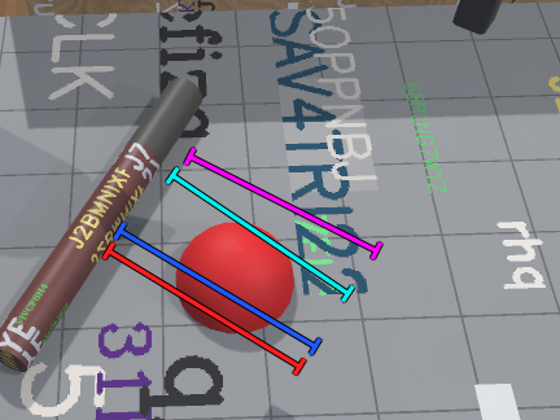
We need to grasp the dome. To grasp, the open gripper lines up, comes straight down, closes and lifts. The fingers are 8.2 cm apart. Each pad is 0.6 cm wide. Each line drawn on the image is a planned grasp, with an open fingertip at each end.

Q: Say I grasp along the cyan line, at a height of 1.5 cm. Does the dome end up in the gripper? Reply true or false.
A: false
